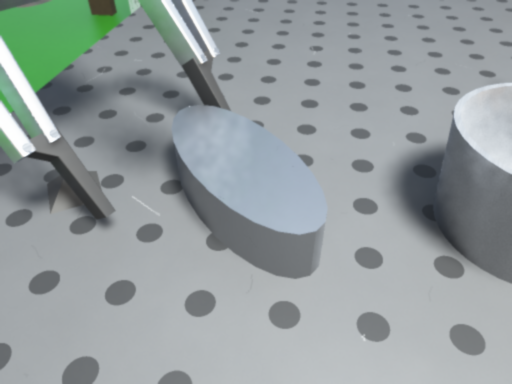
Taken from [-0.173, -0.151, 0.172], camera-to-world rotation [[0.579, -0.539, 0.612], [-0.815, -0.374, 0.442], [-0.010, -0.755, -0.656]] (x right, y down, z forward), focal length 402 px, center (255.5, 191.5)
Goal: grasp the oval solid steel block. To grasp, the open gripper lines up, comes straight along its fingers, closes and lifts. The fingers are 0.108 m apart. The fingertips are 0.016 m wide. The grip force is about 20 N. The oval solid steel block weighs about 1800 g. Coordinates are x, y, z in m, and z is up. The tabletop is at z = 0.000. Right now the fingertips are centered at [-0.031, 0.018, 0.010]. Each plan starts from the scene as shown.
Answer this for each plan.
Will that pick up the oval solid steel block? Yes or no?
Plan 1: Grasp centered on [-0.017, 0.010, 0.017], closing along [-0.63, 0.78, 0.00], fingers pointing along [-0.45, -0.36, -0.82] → No
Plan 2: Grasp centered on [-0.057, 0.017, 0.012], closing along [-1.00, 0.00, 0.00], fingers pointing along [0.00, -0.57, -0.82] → No
